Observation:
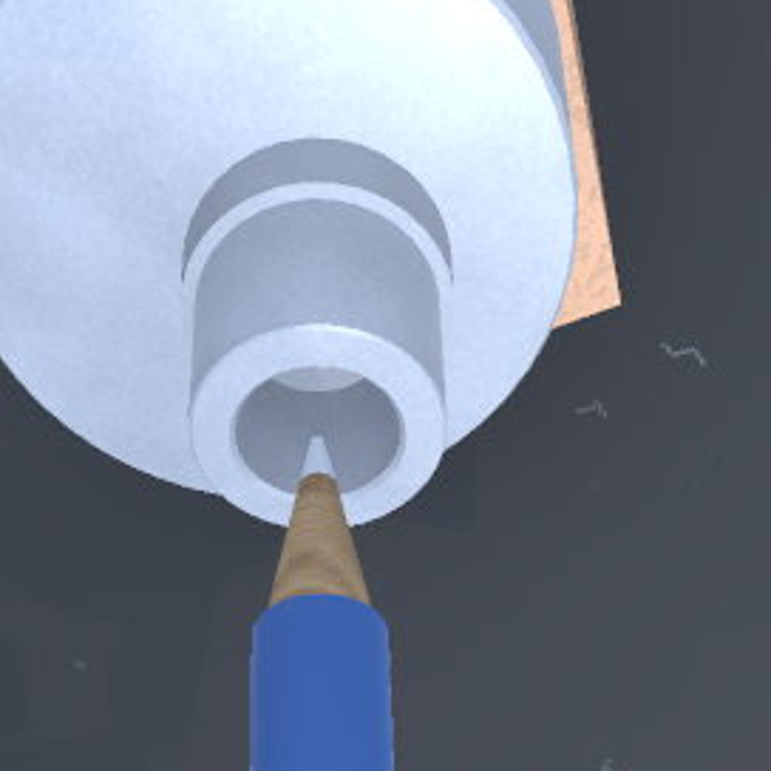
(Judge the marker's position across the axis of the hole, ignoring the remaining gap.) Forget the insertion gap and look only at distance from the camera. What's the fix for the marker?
Move it away from the camera.

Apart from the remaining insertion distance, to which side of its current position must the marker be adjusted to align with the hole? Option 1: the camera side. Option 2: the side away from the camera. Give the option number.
2
